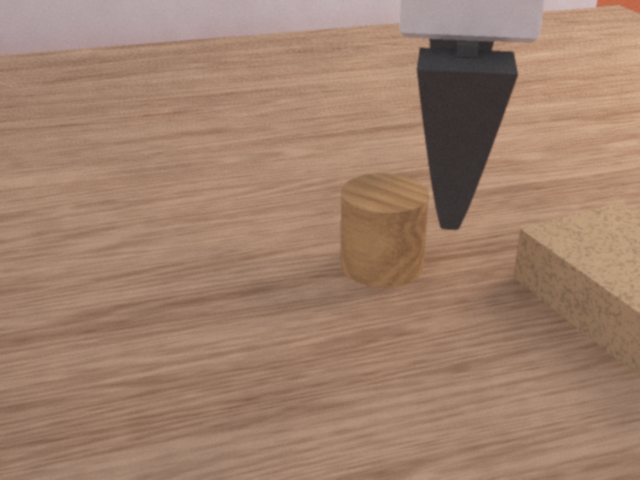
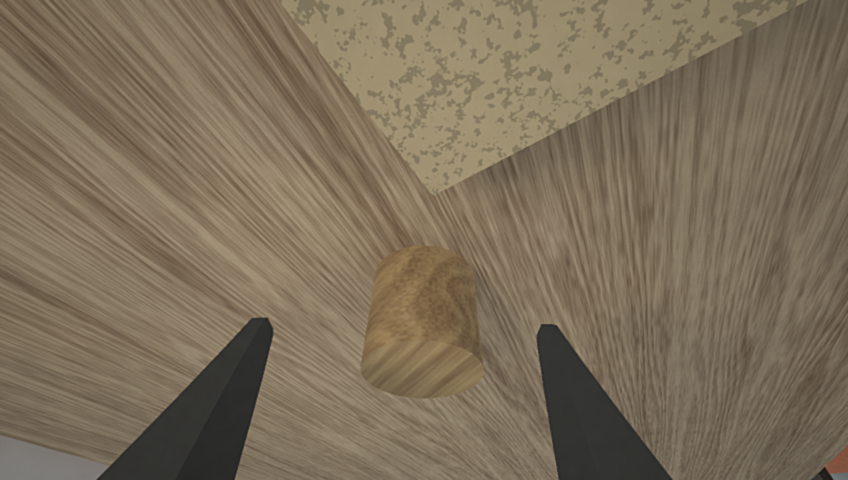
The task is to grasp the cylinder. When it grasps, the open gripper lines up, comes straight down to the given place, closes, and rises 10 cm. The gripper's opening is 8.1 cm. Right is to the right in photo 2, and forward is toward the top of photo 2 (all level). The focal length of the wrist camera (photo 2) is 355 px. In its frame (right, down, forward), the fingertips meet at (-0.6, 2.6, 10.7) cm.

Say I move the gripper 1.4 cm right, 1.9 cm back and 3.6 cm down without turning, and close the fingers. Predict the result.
It's held firmly, and lifts cleanly.

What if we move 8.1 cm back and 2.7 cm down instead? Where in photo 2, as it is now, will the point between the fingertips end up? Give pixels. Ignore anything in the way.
(413, 368)

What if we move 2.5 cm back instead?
(407, 366)
